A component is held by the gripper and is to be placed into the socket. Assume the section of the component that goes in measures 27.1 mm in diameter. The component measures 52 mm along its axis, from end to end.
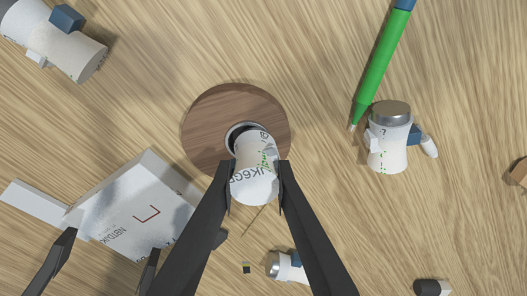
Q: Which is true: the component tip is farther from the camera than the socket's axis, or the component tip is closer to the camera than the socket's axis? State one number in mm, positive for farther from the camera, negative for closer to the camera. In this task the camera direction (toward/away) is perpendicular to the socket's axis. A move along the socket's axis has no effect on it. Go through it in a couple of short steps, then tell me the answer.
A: Tip at [255, 141], socket at [248, 142]
Gap along the axis ≈ 1.1 mm
Pushed straight in, it lands at [255, 141]
Its miss has a component of 2.0 px closer to the camera
Scale that way ≈ 1.08 px/mm
Offset = 2.0 / 1.08 = 1.9 mm
Answer: -1.9
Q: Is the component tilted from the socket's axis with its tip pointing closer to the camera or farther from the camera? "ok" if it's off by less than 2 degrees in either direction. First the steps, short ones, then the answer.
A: If it were straight, the component would be seen about 33° from end-on
It's seen about 33° from end-on
Its tail end leans 33 - 33 = 0°
Answer: ok
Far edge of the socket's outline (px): [247, 158]
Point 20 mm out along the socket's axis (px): [247, 158]
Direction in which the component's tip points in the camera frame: [-0.02, -0.56, 0.83]
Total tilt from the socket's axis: 0 degrees
